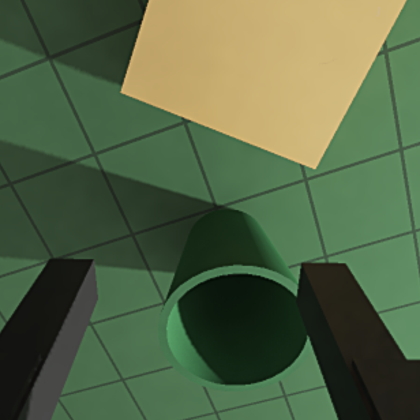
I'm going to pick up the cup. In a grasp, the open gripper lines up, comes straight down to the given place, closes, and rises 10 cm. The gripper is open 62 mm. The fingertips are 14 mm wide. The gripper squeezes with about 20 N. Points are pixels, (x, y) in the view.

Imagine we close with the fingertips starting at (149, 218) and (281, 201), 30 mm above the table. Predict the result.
It slips out as the fingers close.
